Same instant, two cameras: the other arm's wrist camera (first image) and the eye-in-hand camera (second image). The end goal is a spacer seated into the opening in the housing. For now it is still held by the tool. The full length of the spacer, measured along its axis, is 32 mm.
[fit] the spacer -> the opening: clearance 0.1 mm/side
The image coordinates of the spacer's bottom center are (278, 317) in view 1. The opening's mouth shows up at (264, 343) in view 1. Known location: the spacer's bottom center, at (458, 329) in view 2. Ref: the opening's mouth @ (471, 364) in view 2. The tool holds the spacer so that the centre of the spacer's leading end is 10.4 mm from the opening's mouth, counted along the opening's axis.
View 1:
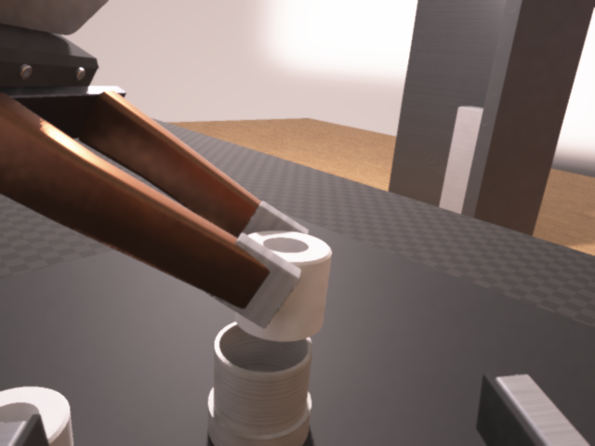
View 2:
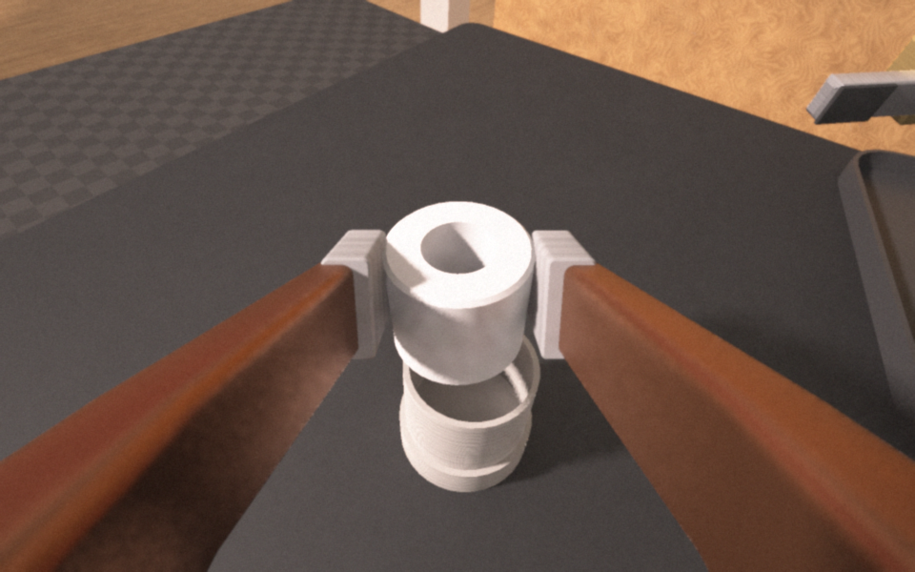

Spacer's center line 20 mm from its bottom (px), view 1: (283, 272)
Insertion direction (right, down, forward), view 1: [-0.08, 0.94, 0.34]
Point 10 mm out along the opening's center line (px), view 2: (474, 344)
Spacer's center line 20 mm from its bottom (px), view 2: (458, 280)
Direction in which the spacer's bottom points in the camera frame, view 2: [0.00, 0.68, 0.73]
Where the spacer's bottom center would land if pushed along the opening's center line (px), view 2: (456, 350)
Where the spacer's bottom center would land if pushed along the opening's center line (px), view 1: (277, 338)
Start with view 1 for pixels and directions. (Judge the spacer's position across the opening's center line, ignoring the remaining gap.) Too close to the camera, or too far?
Too far.
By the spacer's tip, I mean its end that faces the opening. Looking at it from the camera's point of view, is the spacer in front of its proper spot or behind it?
behind
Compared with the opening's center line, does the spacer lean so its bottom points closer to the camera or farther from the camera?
Closer
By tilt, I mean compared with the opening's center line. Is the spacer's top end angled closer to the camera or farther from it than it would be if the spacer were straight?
It's angled farther from the camera.
